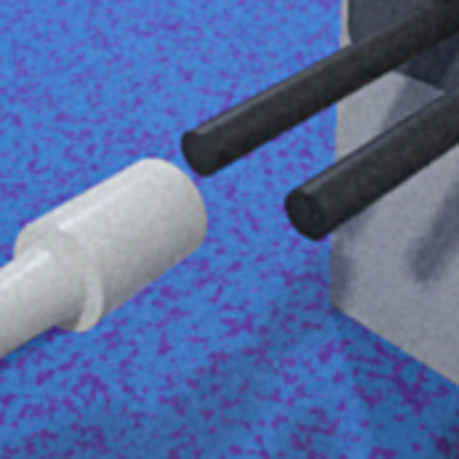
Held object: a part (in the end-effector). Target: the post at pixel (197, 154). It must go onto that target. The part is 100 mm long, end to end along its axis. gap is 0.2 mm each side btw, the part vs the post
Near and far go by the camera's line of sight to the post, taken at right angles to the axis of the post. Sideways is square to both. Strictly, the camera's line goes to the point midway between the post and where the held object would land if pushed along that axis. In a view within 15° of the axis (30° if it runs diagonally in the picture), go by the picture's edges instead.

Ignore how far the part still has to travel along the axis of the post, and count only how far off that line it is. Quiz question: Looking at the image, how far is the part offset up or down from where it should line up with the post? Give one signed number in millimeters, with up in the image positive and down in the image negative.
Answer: -4 mm

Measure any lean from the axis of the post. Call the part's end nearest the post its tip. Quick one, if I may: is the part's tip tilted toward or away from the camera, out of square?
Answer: Away

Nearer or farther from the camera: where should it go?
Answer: nearer
